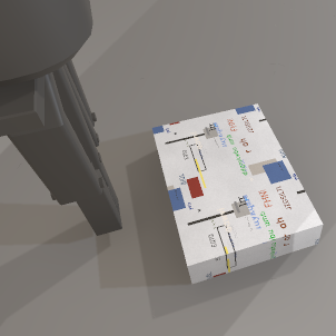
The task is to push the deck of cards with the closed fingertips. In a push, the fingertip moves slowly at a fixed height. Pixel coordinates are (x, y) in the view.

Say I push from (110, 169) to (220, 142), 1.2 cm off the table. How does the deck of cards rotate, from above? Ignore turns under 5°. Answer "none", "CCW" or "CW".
CW
